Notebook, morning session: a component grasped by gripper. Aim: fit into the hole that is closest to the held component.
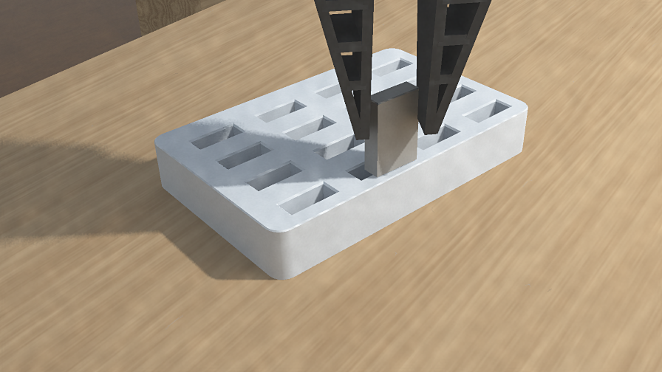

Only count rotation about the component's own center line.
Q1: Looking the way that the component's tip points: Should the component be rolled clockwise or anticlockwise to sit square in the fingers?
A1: Clockwise

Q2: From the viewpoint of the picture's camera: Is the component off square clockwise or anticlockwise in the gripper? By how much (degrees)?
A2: 31.5° anticlockwise

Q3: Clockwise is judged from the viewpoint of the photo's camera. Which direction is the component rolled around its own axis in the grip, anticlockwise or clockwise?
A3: Anticlockwise

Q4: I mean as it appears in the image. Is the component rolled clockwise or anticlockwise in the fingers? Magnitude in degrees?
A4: 31.5° anticlockwise
